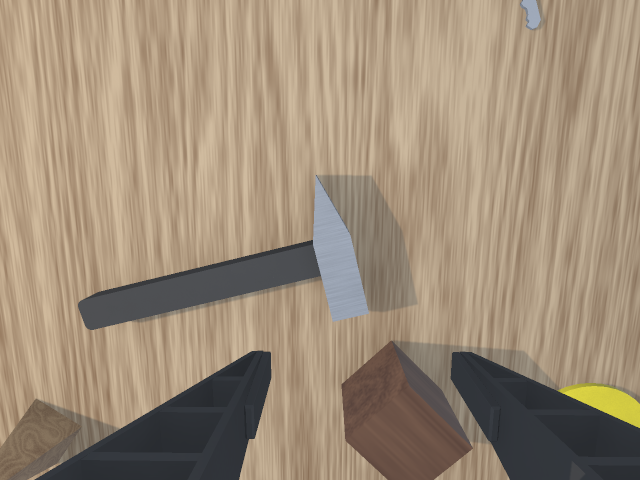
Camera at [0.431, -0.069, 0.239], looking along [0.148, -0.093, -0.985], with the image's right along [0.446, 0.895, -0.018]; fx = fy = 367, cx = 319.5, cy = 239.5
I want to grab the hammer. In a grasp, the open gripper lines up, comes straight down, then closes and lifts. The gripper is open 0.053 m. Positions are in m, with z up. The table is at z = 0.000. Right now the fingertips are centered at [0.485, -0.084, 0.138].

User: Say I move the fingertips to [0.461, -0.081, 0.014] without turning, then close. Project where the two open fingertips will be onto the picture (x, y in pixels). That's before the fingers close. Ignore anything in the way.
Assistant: [287, 227] and [372, 227]

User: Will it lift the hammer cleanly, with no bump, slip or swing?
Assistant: Yes

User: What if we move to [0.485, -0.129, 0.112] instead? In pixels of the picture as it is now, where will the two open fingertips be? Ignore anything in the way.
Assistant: [176, 376] and [316, 377]

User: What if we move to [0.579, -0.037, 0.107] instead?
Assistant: [491, 469] and [623, 470]

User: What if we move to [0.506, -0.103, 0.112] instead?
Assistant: [262, 393] and [402, 394]
